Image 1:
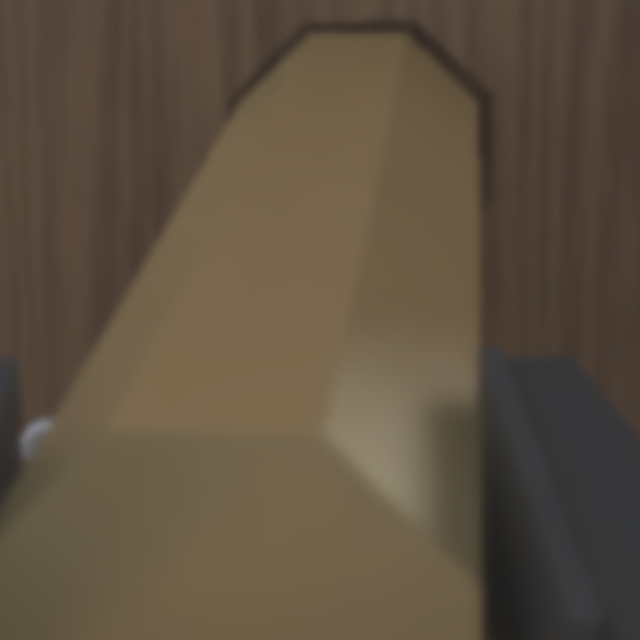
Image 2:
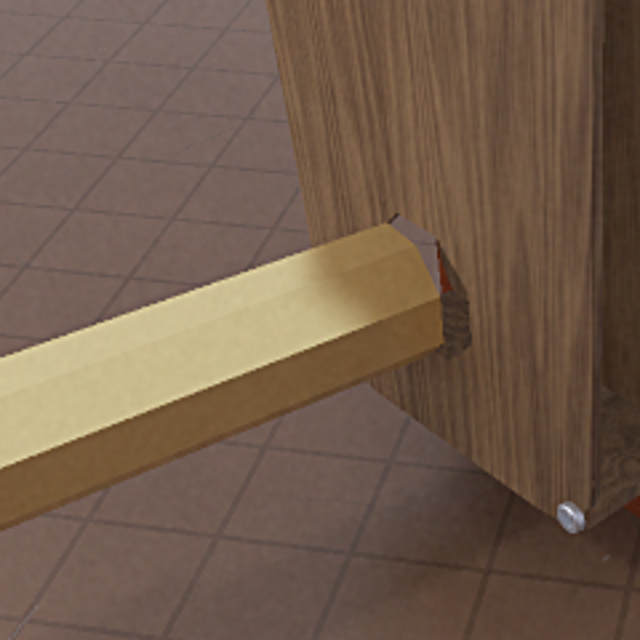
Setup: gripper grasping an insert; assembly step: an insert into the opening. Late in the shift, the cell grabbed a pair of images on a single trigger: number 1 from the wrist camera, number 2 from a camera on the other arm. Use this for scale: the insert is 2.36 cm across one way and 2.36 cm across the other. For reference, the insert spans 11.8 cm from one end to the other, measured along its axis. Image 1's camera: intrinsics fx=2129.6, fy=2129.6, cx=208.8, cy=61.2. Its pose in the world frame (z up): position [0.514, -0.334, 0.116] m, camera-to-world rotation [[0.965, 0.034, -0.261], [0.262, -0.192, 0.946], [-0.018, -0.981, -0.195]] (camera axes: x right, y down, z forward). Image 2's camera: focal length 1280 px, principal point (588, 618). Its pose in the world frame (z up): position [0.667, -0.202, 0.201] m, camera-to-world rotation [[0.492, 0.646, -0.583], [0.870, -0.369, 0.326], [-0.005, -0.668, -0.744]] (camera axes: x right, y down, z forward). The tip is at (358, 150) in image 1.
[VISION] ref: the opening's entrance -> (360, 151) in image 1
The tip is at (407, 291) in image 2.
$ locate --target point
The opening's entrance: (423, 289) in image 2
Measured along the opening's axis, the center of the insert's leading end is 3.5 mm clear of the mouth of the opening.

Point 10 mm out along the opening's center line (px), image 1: (366, 176)
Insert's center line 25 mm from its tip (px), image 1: (343, 208)
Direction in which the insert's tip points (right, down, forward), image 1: [0.12, -0.16, 0.98]
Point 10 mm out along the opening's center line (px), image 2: (381, 311)
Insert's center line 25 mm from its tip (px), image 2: (286, 337)
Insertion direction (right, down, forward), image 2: [0.72, -0.52, 0.46]
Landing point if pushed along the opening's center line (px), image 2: (421, 283)
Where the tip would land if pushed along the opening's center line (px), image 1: (356, 142)

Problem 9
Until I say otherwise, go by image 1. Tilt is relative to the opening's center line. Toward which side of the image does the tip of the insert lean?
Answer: Right

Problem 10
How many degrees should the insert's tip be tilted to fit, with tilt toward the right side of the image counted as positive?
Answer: -6.4°

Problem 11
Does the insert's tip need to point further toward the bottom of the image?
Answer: No

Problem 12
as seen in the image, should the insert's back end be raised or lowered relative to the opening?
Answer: it should be lowered.
